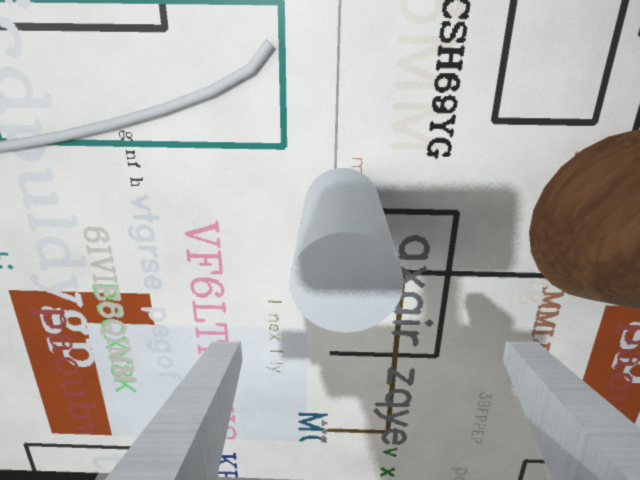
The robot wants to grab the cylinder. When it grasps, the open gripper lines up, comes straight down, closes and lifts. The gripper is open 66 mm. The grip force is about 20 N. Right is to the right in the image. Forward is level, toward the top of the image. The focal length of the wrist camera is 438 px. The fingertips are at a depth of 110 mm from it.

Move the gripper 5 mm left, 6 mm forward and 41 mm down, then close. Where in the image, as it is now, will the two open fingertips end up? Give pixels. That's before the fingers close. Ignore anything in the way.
[248, 259] and [446, 258]

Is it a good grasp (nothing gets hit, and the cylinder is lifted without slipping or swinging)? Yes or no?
Yes
